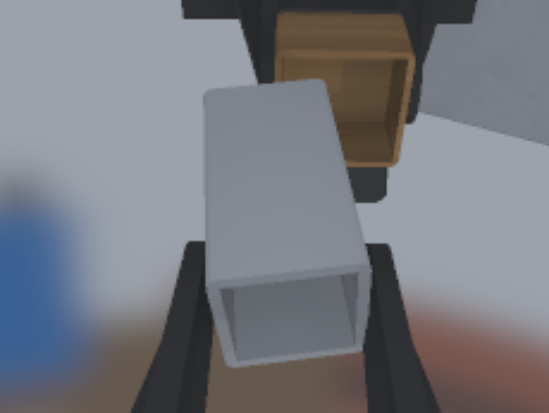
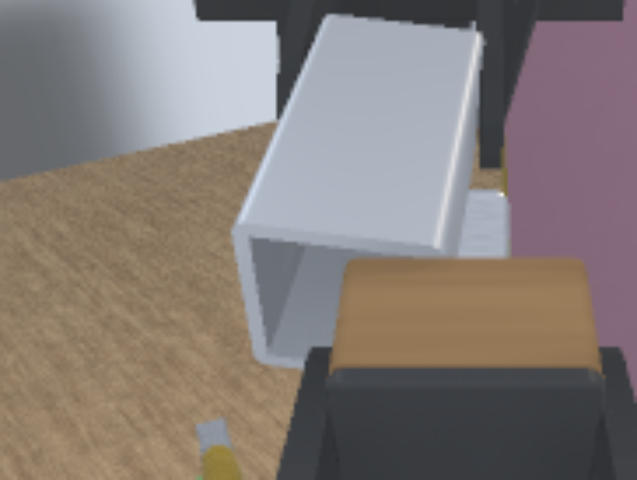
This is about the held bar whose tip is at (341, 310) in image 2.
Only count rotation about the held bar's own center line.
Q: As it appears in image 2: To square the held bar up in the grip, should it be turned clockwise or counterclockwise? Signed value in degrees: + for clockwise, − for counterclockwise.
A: -3.7
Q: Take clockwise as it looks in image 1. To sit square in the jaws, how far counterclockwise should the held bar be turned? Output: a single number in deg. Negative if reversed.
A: -3.7
